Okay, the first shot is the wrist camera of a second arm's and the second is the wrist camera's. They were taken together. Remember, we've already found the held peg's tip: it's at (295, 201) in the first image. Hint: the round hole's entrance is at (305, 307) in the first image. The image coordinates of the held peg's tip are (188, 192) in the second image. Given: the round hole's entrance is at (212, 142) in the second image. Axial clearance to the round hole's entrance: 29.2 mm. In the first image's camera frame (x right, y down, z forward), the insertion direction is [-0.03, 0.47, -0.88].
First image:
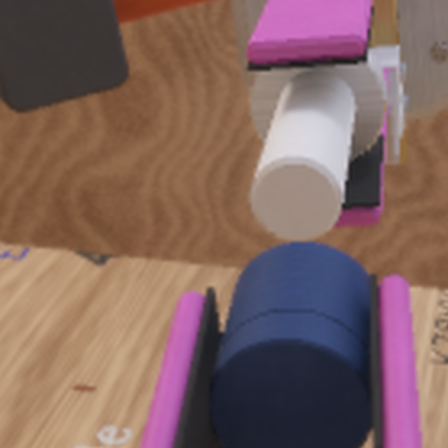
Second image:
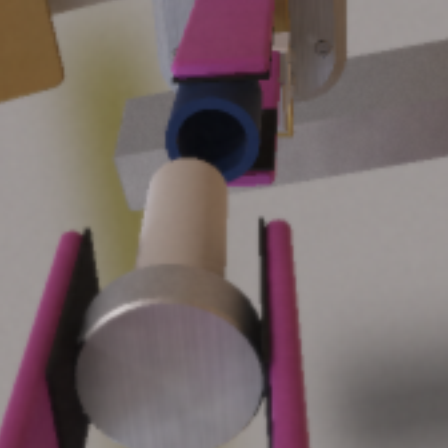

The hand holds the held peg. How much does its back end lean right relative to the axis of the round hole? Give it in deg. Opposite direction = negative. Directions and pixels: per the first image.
1
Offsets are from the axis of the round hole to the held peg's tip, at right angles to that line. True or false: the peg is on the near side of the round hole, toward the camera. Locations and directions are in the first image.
True
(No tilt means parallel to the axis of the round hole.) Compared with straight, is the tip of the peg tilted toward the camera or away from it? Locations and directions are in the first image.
The tip is tilted 3° toward the camera.
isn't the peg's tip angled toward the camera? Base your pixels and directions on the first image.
yes
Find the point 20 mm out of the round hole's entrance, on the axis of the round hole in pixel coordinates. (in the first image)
(315, 238)
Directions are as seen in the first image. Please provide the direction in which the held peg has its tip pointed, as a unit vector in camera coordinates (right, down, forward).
[-0.03, 0.42, -0.90]
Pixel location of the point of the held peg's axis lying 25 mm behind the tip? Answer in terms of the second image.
(180, 264)
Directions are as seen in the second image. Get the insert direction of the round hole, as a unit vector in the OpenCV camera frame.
[0.06, -0.46, 0.89]
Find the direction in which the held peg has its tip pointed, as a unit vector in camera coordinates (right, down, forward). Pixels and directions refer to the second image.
[0.01, -0.46, 0.89]
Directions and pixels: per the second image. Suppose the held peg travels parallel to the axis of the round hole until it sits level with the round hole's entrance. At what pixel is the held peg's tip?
(201, 126)
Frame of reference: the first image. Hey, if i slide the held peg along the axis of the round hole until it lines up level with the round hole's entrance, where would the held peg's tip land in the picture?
(277, 297)
